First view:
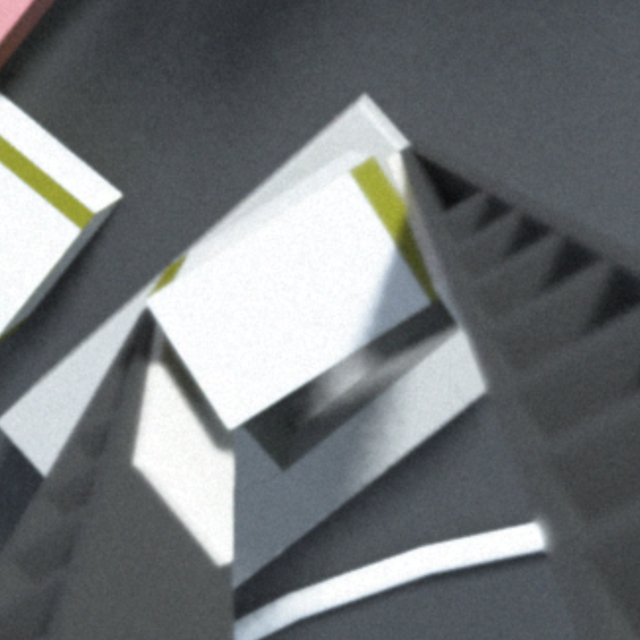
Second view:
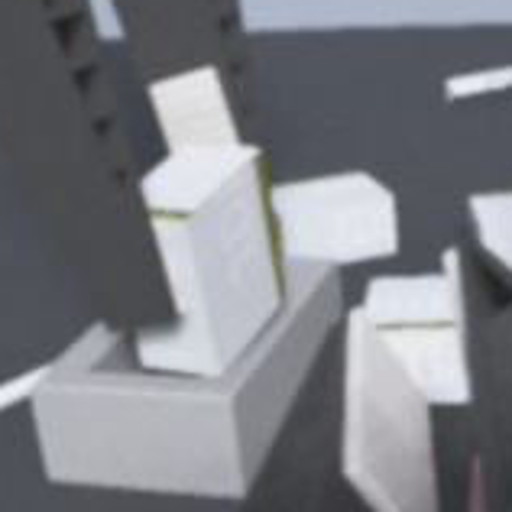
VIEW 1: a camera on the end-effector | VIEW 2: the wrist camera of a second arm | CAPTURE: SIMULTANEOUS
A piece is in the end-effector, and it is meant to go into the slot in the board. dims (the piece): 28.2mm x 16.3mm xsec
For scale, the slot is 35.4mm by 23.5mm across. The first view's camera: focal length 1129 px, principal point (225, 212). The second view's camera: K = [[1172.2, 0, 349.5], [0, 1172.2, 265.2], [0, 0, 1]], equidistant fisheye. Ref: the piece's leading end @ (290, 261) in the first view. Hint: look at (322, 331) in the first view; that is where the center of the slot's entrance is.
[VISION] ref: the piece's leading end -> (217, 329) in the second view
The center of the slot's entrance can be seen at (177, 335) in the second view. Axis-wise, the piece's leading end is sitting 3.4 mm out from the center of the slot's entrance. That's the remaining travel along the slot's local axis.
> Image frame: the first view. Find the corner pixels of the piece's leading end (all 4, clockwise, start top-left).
(167, 267), (348, 152), (414, 256), (234, 369)
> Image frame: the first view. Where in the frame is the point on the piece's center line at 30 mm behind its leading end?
(300, 291)
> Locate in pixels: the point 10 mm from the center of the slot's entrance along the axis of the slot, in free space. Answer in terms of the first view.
(318, 352)
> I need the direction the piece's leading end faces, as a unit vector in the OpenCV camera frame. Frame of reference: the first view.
[0.03, -0.06, 1.00]
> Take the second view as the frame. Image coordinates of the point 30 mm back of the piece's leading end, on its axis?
(186, 187)
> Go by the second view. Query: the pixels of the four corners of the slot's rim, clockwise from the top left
(84, 371), (158, 300), (262, 302), (199, 377)
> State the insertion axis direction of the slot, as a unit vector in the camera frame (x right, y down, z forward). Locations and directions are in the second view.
[0.08, 0.94, 0.34]
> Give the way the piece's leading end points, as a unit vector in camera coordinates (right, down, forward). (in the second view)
[0.13, 0.87, 0.48]
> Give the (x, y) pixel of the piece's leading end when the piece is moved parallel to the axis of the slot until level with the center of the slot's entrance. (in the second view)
(219, 345)
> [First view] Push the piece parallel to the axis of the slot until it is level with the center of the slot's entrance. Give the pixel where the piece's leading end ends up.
(293, 256)
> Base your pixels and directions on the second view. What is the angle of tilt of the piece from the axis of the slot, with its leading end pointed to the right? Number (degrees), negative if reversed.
4
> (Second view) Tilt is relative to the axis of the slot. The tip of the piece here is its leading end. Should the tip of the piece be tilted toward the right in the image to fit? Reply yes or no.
no
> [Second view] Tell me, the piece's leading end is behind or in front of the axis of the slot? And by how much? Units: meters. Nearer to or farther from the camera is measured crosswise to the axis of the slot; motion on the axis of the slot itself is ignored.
In front, 0.0078 m
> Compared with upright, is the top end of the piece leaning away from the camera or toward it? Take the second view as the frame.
toward
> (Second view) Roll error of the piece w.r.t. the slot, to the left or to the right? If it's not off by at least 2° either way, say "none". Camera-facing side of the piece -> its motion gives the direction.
Left
